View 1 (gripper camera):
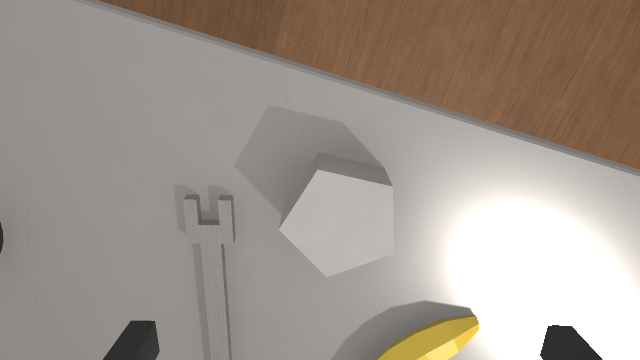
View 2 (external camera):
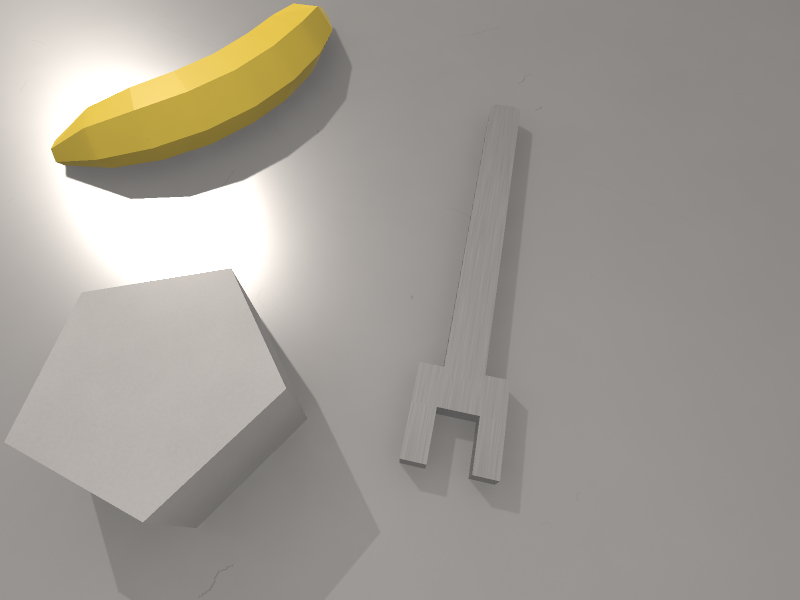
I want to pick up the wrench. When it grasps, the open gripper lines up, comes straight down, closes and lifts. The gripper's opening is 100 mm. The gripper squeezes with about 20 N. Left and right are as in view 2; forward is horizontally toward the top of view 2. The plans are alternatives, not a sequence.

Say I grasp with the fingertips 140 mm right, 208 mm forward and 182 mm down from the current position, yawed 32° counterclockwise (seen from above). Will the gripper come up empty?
Yes.

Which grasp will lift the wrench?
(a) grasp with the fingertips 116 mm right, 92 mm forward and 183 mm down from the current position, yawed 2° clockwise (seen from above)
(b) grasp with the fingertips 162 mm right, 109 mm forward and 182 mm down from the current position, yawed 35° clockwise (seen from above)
(a)

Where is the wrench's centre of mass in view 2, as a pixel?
[479, 269]
